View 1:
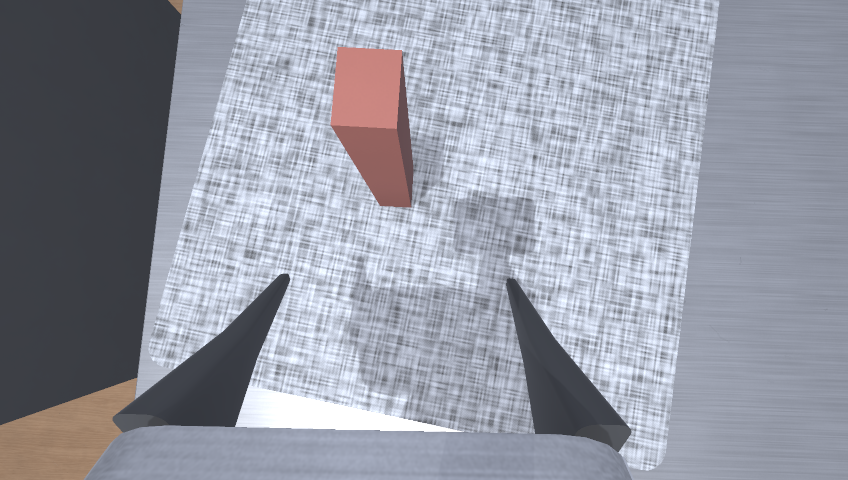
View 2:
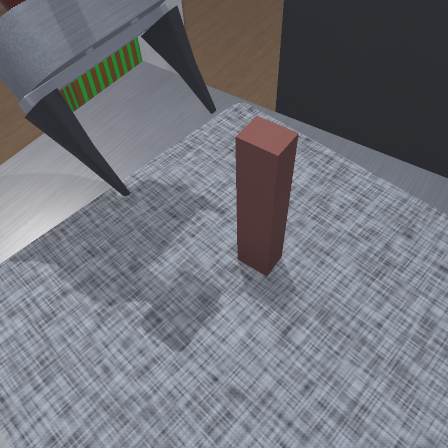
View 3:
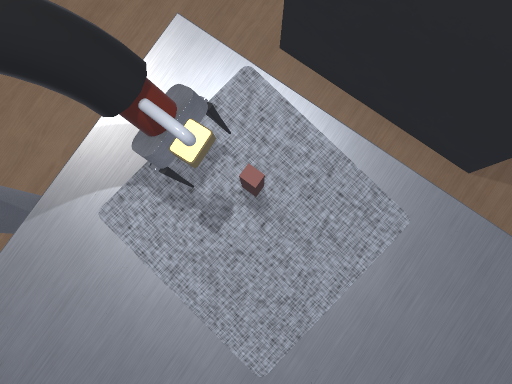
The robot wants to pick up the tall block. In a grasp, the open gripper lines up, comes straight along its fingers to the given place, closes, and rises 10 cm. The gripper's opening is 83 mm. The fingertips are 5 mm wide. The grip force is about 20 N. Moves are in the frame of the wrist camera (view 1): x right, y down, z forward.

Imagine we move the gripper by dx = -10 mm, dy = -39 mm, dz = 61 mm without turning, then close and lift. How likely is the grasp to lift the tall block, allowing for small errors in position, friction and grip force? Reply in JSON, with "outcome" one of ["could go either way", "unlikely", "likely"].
{"outcome": "could go either way"}

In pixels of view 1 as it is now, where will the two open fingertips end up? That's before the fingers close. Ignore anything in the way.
(315, 195) and (463, 198)

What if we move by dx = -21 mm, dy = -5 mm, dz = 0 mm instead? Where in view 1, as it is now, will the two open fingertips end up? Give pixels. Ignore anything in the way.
(236, 263) and (452, 267)

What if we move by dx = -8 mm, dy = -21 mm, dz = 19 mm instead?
(289, 224) and (478, 228)

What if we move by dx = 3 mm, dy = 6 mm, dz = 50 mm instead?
(331, 279) and (488, 282)

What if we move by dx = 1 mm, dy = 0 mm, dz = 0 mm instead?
(291, 277) and (508, 281)

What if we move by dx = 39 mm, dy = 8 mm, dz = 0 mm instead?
(391, 297) and (608, 301)

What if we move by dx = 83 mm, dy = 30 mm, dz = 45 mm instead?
(486, 325) and (647, 329)

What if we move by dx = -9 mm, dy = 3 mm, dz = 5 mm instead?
(272, 283) and (480, 288)

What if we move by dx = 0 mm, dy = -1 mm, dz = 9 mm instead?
(298, 273) and (501, 277)
